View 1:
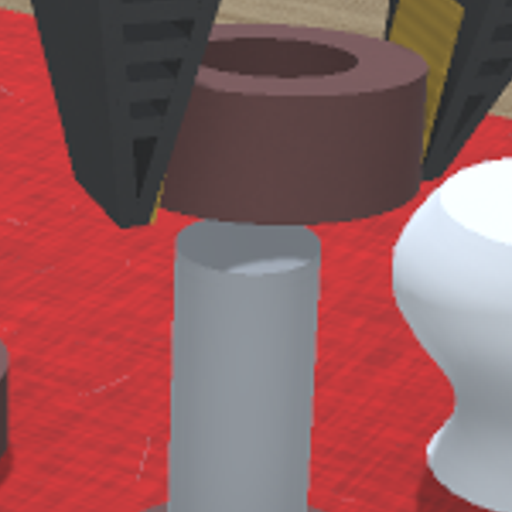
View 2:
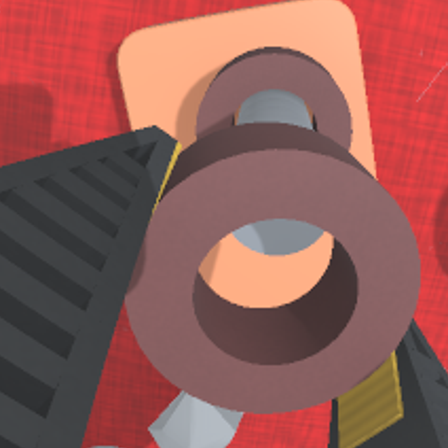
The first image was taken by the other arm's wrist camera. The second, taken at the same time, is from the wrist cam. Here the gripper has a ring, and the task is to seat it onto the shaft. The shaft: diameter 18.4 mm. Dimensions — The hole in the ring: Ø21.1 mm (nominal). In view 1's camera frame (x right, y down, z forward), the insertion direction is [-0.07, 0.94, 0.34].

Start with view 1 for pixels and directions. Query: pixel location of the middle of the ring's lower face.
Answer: (266, 179)
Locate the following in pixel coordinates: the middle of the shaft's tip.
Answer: (248, 243)
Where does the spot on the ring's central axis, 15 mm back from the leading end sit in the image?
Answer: (272, 61)
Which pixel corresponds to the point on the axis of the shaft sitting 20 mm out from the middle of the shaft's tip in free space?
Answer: (254, 95)
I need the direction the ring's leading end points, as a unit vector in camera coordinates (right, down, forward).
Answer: [-0.07, 0.97, 0.24]
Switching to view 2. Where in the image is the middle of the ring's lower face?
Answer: (263, 246)
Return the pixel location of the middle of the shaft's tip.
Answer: (277, 205)
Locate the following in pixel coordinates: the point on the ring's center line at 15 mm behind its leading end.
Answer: (276, 294)
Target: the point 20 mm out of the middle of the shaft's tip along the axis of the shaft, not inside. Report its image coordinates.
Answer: (280, 261)
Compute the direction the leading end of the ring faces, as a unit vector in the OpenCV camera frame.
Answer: [-0.18, -0.26, 0.95]
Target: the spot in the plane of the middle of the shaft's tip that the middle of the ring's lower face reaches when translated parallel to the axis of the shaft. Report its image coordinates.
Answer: (264, 220)
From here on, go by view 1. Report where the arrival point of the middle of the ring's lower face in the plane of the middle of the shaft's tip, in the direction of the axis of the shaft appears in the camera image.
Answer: (263, 253)
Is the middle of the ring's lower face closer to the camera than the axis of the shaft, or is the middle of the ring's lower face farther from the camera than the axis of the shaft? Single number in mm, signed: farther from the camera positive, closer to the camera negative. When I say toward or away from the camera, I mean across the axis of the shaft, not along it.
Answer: -2.9
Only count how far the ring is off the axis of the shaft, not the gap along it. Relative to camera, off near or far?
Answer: Near
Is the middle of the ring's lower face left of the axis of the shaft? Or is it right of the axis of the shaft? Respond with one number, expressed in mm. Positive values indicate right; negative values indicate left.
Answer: 1.9
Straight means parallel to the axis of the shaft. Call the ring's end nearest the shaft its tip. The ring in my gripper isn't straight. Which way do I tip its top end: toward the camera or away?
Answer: Toward the camera.
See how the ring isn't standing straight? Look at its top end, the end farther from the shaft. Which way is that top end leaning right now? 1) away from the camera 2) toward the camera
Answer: 1
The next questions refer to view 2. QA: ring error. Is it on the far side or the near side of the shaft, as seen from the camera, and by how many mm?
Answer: Far side, 2.6 mm
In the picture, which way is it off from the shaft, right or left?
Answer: left
